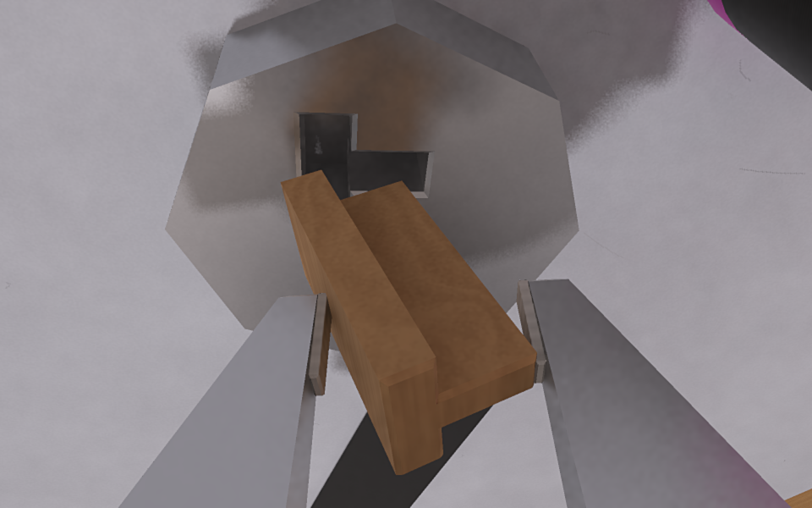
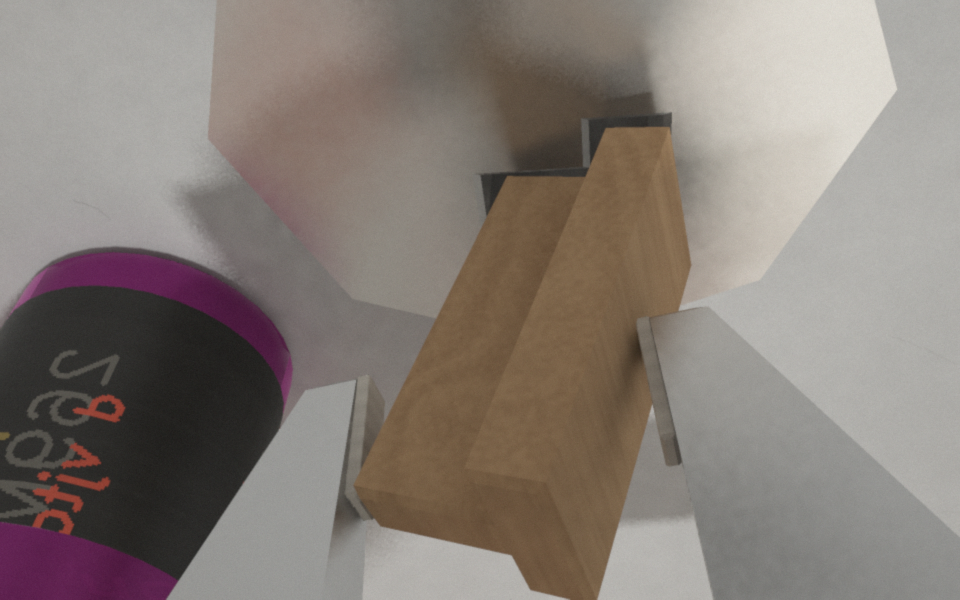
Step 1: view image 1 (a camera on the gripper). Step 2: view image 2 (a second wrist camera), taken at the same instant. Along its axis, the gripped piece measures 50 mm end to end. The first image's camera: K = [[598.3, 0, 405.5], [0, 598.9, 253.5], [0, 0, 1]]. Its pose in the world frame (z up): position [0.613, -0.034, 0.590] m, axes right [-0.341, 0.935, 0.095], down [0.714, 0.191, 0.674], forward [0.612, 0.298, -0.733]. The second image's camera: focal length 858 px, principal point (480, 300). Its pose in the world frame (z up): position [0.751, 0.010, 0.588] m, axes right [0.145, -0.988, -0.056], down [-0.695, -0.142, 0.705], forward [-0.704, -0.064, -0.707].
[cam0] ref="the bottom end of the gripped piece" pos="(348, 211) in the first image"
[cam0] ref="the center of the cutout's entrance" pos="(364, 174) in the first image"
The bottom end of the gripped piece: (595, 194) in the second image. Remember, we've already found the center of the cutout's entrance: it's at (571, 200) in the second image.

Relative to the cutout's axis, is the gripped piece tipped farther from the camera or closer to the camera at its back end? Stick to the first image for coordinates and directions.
closer

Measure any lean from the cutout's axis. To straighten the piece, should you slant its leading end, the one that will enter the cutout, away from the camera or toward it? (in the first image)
toward

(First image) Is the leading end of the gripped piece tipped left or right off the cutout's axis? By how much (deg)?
18° left

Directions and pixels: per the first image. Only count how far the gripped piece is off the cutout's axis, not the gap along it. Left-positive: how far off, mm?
3.6 mm

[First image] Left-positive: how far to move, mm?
-3.6 mm

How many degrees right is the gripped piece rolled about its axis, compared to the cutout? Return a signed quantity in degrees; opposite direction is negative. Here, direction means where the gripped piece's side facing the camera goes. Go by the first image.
-9

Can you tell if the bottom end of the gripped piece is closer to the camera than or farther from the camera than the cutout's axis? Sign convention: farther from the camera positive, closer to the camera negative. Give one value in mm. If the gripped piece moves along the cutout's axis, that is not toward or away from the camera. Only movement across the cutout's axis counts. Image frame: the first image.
4.8

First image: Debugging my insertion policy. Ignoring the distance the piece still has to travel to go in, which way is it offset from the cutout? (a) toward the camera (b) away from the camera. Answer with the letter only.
b
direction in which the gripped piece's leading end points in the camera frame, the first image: [-0.40, -0.58, 0.71]
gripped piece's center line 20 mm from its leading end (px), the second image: (551, 307)
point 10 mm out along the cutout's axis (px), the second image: (573, 247)
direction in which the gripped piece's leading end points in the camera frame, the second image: [0.34, -0.74, 0.58]
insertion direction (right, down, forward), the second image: [0.06, -0.70, 0.71]
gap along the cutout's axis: 5.4 mm
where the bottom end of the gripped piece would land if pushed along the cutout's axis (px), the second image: (594, 170)
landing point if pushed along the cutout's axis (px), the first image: (347, 194)

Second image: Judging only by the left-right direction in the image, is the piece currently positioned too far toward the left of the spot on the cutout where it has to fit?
No

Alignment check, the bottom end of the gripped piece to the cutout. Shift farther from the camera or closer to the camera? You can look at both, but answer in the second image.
farther
